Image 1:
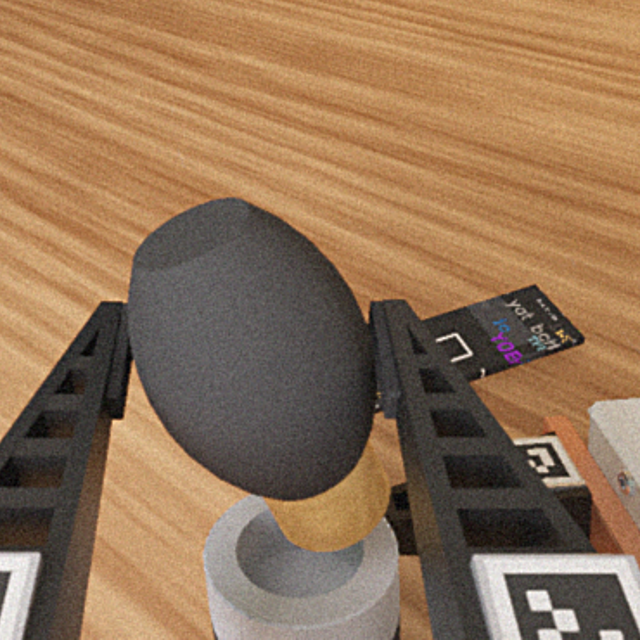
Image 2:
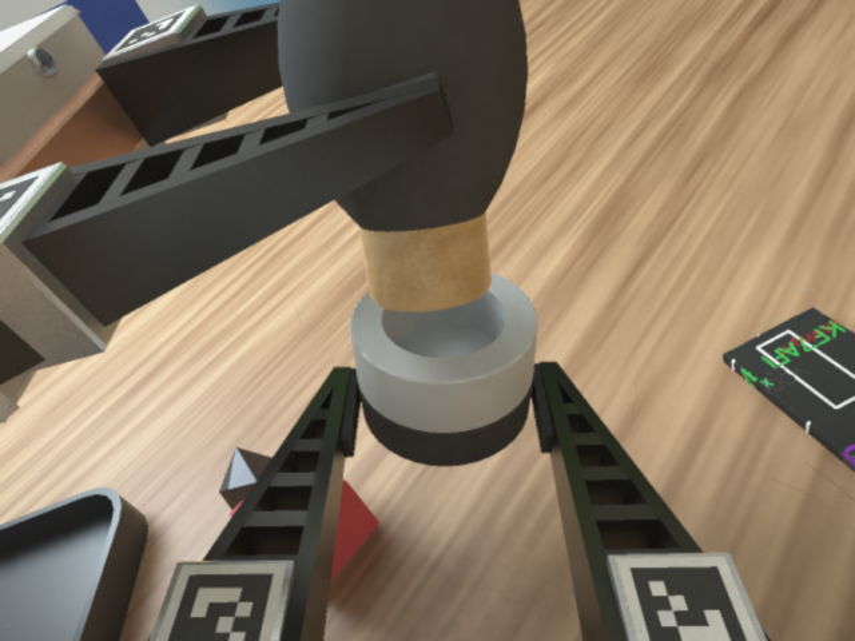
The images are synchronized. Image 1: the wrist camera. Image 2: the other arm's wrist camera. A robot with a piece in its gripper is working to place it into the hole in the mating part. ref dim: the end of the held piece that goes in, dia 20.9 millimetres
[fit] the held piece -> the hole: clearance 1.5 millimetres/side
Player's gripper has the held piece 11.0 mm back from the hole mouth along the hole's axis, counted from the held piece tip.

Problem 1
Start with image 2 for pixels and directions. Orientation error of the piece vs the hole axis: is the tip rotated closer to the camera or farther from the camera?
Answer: Closer
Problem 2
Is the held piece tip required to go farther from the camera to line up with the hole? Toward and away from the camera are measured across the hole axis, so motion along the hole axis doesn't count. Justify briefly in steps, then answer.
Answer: Image 2: tip at (431, 291), hole at (443, 315)
Image 1: tip at (335, 504), hole at (299, 546)
Let g be the gap along the axis, d the offset away from image 2's camera, and s the offset to the right in image 2
s ≈ -2.1 mm
In image 2 it looks 4.2 mm out along the axis: 0.78 g + 0.63 d + 0.01 s = 4.2
In image 1 it looks 6.9 mm across the axis (right is positive): -1.0 d = 6.9
Solving: g = 11.0 mm, d = -6.9 mm
Answer: Yes
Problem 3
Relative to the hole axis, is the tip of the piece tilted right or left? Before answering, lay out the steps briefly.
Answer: Tip at (431, 291)
30 mm back along its center line: (409, 106)
If it were straight, that would be at (423, 118)
The difference has a component of 16.0 px left
At about 6.83 px/mm, that's 16.0 / 6.83 = 2.3 mm
Its back end leans asin(2.3 / 30) = 4° that way, so its tip points right
Answer: Right
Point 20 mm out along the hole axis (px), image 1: (291, 457)
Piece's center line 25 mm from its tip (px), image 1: (279, 399)
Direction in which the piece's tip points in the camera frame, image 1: [0.42, 0.82, 0.38]
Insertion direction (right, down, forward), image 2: [0.04, 0.77, 0.63]
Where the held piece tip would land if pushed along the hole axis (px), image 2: (433, 340)
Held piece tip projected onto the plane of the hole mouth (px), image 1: (338, 552)
